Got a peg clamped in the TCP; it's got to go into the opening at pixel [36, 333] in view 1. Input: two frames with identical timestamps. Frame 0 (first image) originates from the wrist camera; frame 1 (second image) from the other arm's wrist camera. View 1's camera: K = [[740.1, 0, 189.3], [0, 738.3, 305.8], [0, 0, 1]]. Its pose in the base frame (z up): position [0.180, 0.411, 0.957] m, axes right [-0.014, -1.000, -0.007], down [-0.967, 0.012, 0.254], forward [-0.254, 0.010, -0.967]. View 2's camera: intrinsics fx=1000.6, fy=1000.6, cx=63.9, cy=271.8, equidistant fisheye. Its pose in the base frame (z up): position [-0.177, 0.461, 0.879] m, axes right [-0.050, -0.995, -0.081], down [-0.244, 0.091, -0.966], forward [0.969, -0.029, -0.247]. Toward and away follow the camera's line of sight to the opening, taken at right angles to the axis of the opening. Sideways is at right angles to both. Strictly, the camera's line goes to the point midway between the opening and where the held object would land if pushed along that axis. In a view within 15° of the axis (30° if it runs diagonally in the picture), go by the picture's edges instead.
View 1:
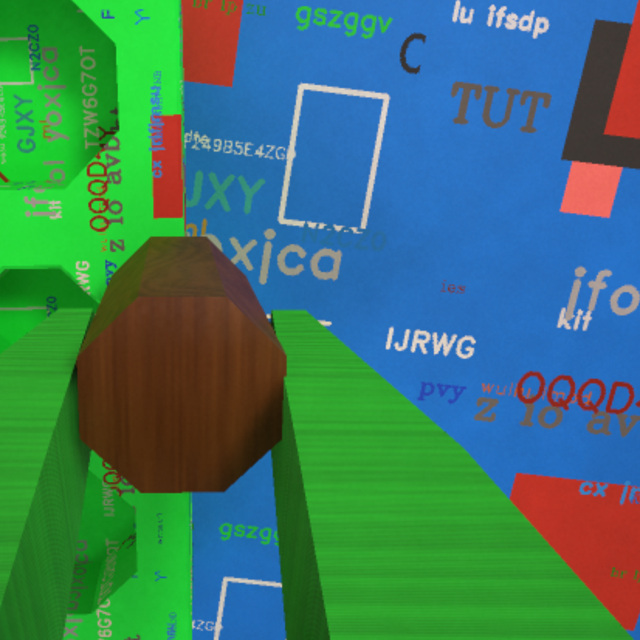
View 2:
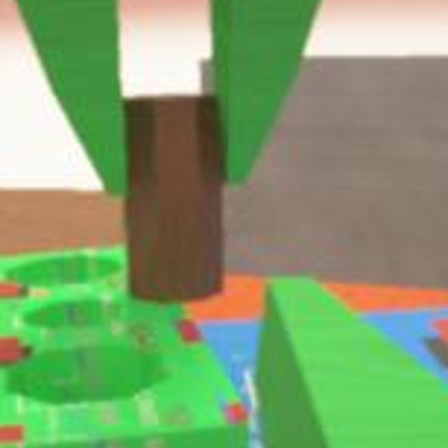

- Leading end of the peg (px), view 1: [178, 302]
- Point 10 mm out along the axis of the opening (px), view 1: [26, 346]
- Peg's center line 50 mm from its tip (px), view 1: [181, 368]
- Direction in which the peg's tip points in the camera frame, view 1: [-0.02, -0.23, 0.97]
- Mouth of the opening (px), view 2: [72, 312]
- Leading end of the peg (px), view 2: [174, 291]
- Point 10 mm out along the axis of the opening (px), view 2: [70, 282]
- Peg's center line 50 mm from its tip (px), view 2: [169, 139]
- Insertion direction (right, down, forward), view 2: [0.08, 0.97, 0.25]
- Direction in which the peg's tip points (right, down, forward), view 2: [0.05, 0.97, 0.22]
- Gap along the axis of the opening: 1.7 mm
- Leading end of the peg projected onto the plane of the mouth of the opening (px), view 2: [174, 296]
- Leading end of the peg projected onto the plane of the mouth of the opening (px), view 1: [178, 300]

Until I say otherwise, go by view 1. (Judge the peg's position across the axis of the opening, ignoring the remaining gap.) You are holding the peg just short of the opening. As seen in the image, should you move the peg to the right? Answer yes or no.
No

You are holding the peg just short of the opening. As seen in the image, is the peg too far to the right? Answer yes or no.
Yes

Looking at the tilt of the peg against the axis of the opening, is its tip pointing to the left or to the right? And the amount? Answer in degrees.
Left, 1 degree

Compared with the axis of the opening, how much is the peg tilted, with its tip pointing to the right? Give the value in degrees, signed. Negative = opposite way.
-1

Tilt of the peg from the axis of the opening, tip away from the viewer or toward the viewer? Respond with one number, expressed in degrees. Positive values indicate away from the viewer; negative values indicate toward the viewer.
2

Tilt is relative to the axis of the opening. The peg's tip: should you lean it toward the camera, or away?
toward

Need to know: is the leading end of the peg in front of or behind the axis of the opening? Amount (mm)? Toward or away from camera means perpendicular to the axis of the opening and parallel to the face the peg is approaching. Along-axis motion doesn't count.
In front, 21.4 mm

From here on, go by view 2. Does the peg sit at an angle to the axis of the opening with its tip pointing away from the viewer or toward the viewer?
Toward

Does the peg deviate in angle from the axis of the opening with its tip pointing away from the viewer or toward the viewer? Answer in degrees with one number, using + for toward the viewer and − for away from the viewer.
2
